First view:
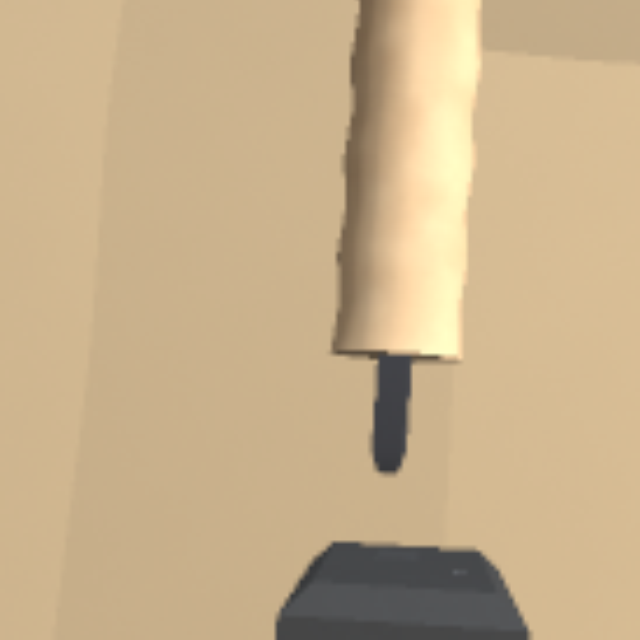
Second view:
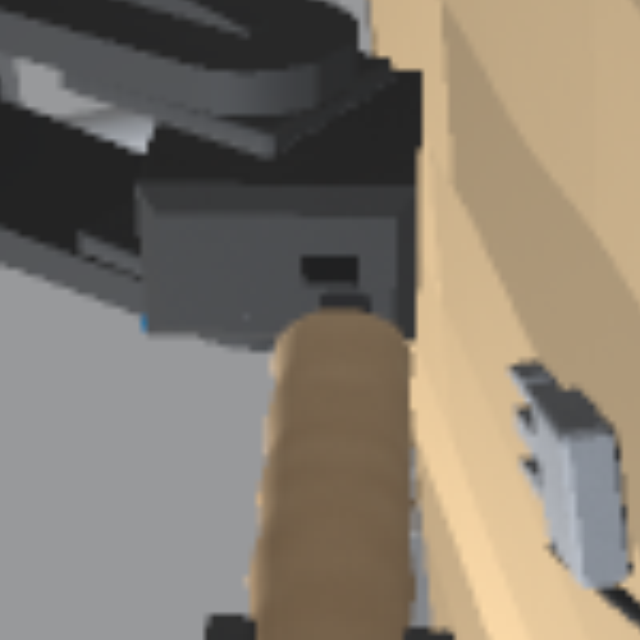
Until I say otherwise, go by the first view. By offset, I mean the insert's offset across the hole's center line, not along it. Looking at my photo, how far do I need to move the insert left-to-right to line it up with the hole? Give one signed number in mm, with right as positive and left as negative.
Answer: +1.0 mm
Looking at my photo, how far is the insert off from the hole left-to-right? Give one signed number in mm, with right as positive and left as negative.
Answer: -1.0 mm
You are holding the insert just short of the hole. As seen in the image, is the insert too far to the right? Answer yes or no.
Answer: No
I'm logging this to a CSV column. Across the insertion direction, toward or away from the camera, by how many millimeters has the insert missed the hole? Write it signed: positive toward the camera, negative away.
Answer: -1.6
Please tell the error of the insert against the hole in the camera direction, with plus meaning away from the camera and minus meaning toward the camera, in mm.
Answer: +1.6 mm
